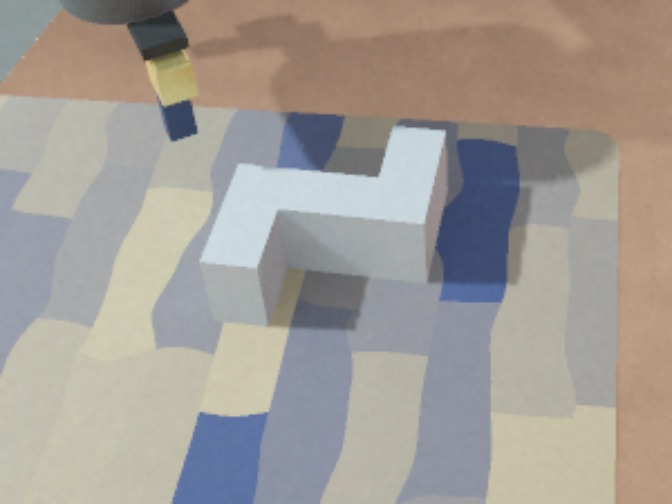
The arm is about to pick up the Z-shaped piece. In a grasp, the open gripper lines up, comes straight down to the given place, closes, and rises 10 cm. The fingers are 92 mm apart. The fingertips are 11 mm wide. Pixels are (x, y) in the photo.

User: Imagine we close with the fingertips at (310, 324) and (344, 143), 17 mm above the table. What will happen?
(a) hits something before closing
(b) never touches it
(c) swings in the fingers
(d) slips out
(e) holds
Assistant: e
